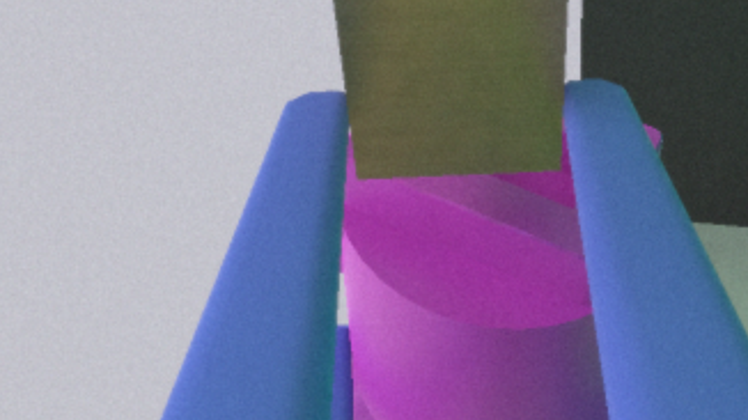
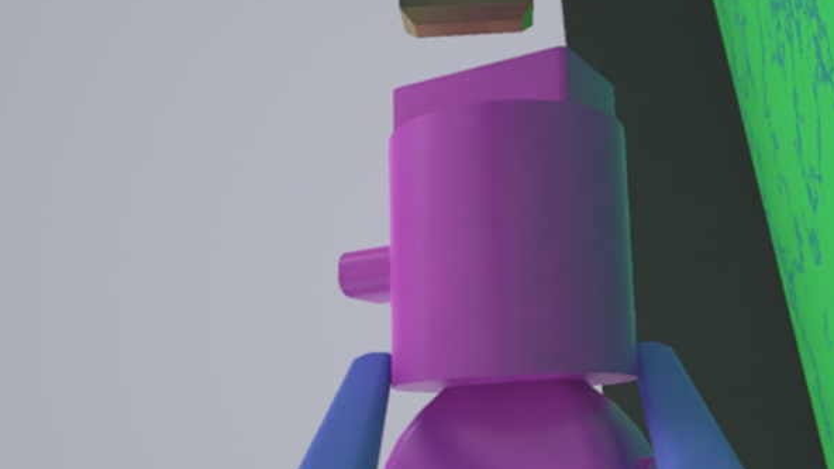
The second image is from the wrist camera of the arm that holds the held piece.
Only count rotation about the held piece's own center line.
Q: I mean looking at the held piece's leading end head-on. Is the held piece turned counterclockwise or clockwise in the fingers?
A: Clockwise
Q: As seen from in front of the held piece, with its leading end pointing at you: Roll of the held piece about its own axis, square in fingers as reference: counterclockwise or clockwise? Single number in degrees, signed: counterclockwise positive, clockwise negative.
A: -29
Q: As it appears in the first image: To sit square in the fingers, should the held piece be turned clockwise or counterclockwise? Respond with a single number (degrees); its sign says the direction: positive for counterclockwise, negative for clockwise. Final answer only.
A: 29
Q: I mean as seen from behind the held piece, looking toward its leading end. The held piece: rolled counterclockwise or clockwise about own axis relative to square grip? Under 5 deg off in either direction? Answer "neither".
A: Counterclockwise
